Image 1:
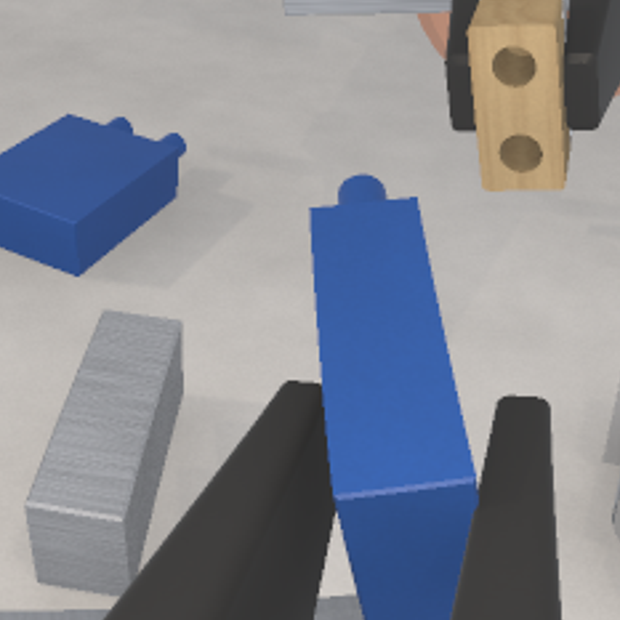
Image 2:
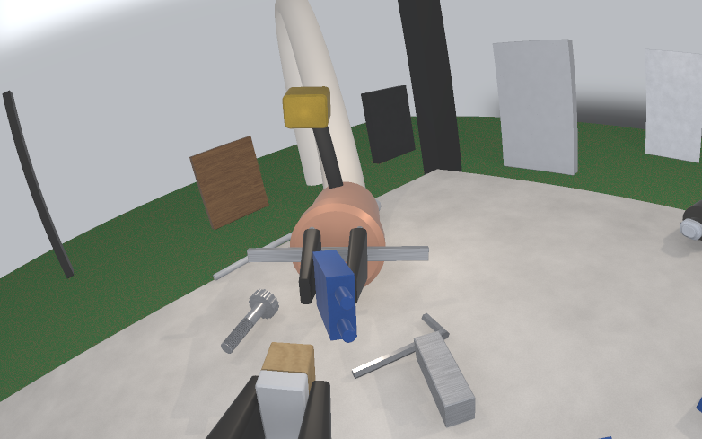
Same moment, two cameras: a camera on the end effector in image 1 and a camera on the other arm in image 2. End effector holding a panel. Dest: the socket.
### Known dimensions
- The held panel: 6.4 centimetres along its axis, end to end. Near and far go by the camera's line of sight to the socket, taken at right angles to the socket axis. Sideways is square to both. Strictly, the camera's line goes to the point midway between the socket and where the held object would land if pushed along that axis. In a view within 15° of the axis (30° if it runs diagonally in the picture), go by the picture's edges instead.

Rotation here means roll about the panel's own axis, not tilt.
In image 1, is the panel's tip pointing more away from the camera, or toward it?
Away

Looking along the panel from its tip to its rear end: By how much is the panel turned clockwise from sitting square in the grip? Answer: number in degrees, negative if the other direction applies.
-1
